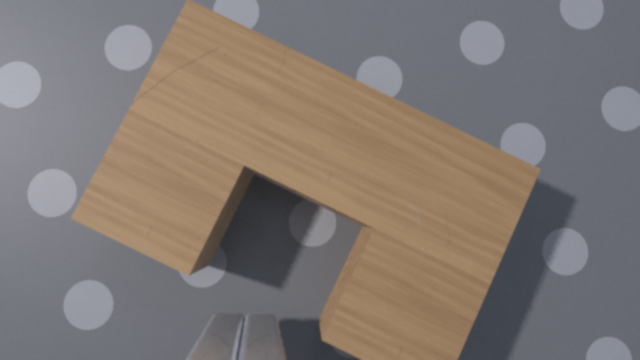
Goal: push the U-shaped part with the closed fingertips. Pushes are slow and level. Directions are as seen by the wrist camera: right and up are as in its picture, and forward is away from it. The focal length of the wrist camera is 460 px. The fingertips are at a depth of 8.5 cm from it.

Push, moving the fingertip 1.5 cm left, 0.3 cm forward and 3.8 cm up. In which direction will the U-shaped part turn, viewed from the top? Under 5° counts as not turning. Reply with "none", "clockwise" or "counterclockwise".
clockwise
